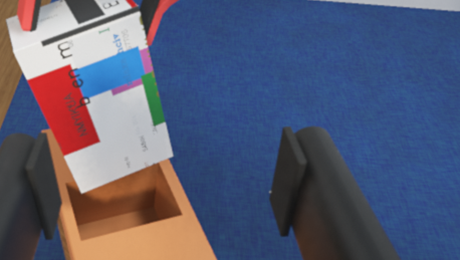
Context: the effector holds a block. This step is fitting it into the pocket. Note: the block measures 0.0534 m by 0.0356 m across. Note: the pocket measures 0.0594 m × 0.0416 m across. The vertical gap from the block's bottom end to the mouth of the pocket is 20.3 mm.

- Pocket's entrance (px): [122, 198]
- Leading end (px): [118, 155]
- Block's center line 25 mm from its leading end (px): [106, 121]
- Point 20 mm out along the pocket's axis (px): [122, 177]
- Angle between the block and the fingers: 31 deg
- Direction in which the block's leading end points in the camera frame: [0.21, 0.68, 0.70]
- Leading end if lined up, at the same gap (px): [122, 176]
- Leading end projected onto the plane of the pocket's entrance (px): [119, 178]
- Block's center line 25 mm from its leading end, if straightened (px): [118, 123]

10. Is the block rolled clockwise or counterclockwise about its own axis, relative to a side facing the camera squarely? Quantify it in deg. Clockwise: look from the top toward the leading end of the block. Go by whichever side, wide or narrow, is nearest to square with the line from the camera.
4 deg counterclockwise

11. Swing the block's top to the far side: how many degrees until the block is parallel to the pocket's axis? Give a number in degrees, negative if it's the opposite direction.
-6

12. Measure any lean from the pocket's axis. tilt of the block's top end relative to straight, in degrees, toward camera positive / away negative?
-6°

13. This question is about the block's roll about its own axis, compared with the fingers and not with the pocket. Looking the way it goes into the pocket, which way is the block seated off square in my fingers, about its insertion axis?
Clockwise

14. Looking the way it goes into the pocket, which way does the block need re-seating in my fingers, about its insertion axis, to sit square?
Counterclockwise

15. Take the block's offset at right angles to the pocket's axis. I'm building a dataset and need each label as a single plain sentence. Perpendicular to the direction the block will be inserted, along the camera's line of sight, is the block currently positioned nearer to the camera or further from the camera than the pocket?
It is positioned further from the camera.

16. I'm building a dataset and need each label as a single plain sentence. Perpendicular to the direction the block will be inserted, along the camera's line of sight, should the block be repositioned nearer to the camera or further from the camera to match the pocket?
It should be repositioned nearer to the camera.

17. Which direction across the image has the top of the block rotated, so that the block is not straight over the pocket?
Left

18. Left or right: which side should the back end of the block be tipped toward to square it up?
Right
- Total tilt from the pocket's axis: 16 deg
